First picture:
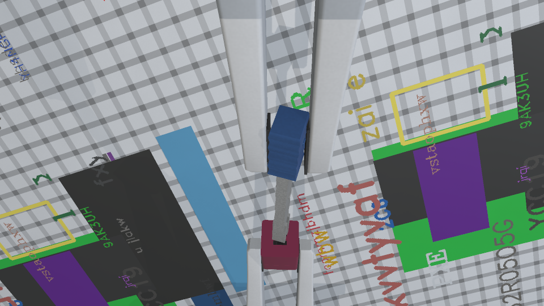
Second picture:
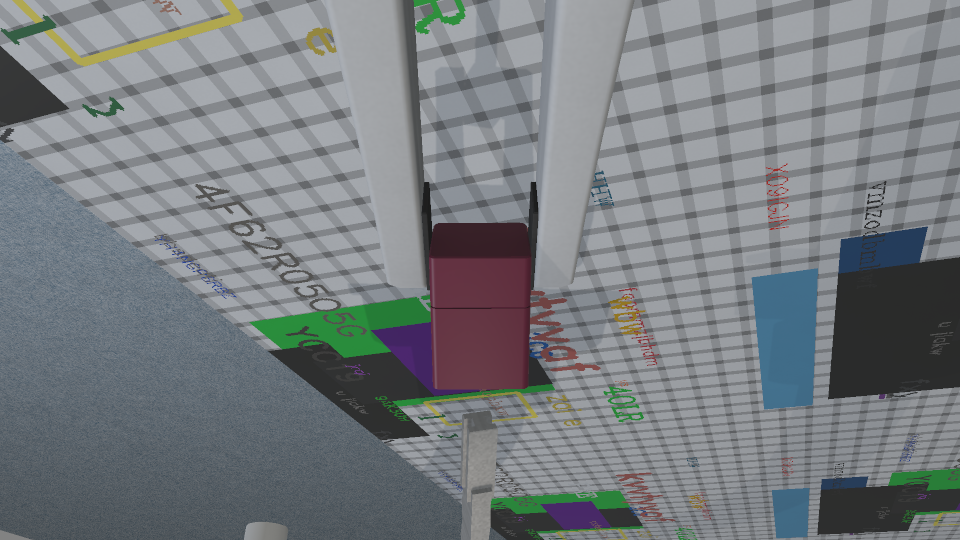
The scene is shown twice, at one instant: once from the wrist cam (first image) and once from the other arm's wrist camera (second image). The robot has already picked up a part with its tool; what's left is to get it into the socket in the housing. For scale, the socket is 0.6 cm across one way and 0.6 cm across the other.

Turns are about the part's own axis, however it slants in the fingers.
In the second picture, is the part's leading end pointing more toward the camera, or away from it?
Toward
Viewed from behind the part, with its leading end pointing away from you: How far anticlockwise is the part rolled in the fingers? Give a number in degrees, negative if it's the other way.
-15
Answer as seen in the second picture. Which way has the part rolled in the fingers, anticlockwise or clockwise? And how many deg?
15° anticlockwise
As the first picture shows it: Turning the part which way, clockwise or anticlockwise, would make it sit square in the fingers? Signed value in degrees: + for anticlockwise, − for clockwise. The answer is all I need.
15
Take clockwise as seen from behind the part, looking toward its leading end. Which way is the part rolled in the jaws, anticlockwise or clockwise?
Clockwise
